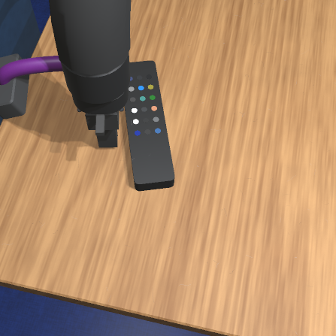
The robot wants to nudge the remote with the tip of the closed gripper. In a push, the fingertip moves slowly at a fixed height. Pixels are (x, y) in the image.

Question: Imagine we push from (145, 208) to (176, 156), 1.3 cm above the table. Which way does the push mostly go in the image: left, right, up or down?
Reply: up

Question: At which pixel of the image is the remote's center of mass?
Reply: (145, 122)

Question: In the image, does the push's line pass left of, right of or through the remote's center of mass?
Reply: Right of it

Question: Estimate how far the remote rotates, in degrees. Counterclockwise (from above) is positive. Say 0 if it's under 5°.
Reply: 15
